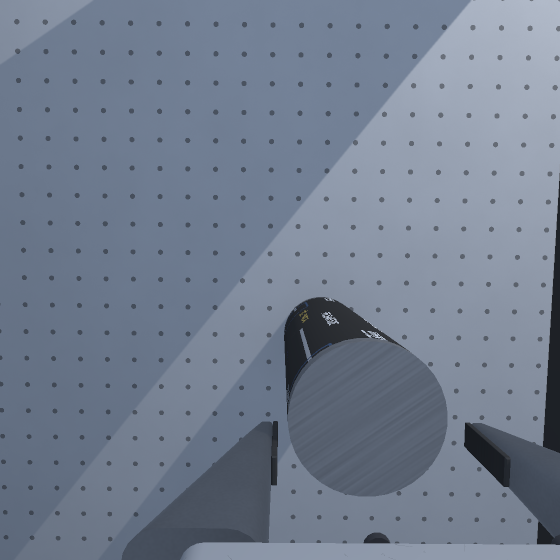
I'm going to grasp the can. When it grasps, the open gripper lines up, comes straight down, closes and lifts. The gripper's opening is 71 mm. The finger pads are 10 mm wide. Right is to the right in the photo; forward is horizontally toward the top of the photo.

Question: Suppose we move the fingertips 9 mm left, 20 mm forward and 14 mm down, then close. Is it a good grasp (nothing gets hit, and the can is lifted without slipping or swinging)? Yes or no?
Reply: Yes

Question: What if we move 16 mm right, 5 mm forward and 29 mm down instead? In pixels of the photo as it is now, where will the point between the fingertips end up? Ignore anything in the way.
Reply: (388, 390)

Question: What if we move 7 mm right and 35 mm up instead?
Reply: (428, 498)

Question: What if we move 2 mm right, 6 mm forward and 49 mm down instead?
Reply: (350, 374)

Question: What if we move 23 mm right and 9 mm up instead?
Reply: (442, 445)

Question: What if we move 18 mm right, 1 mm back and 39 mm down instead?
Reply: (386, 394)

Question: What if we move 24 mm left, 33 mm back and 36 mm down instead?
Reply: (302, 461)

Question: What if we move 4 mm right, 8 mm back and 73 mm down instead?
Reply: (345, 383)

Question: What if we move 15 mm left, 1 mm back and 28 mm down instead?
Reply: (322, 405)
